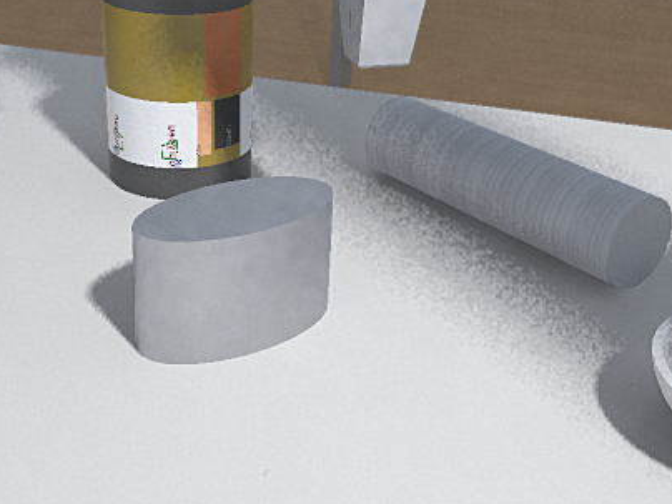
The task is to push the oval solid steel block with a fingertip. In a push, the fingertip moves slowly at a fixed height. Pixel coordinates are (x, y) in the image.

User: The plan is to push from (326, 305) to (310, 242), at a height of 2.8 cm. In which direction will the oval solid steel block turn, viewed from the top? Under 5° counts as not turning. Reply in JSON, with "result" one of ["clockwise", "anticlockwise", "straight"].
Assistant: {"result": "anticlockwise"}
